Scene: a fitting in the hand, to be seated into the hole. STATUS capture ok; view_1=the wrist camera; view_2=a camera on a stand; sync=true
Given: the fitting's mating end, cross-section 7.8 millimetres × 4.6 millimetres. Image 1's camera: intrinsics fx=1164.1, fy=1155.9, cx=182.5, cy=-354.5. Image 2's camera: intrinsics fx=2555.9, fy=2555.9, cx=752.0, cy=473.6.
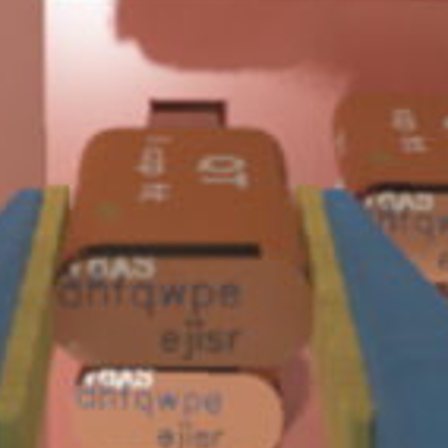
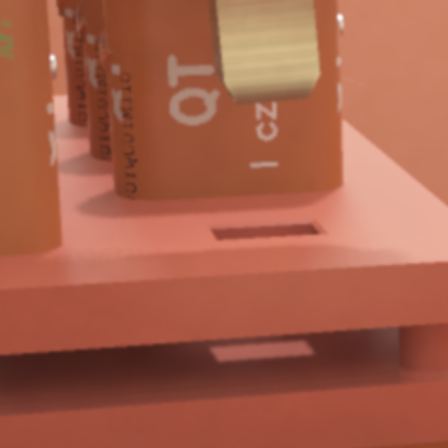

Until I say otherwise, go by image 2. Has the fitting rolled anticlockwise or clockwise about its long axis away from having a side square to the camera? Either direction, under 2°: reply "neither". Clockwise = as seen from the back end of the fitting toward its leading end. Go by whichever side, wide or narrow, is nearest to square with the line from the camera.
anticlockwise
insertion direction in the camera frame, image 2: [-0.02, 0.95, 0.31]
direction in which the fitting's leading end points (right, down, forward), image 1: [0.00, 0.00, 1.00]
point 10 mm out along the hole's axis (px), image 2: (261, 113)
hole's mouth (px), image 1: (188, 124)
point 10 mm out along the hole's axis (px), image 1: (183, 162)
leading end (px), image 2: (269, 98)
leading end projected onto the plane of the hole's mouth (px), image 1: (189, 84)
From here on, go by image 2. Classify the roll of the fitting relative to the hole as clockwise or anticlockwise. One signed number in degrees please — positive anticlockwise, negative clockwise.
0
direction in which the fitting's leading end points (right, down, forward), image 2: [0.03, 0.94, 0.34]
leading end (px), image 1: (182, 127)
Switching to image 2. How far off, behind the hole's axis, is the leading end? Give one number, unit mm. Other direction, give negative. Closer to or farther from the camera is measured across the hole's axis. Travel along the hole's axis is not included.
-5
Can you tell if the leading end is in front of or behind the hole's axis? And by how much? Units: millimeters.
in front, 5 mm
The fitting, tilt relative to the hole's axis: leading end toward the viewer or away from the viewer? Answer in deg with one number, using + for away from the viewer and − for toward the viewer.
1
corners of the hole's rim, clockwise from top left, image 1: (151, 100), (225, 101), (225, 148), (151, 147)
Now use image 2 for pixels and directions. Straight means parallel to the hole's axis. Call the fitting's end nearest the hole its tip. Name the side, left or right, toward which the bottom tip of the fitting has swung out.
right
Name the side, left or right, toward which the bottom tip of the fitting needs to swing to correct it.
left
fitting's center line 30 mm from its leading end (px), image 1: (182, 276)
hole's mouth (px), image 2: (266, 229)
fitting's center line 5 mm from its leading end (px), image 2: (264, 37)
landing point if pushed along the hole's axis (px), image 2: (275, 241)
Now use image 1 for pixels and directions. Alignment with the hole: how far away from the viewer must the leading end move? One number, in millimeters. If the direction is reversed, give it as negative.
5
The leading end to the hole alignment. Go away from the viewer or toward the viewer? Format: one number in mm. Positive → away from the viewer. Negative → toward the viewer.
5
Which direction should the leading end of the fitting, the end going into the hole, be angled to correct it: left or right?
right
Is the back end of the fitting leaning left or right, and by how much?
Right, 3°
